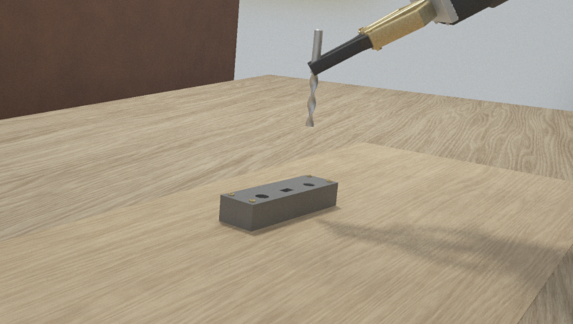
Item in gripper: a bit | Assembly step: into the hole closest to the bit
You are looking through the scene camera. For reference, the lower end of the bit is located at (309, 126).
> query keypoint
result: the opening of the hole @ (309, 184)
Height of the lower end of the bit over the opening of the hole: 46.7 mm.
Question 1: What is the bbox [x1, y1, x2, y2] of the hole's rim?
[303, 183, 314, 186]
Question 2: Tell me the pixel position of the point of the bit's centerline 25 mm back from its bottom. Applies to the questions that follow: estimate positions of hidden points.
(312, 94)
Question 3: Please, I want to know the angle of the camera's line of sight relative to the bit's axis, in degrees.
84
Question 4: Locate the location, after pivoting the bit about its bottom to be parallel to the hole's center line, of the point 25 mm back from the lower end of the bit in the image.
(312, 94)
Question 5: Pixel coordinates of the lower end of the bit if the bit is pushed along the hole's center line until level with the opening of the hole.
(304, 184)
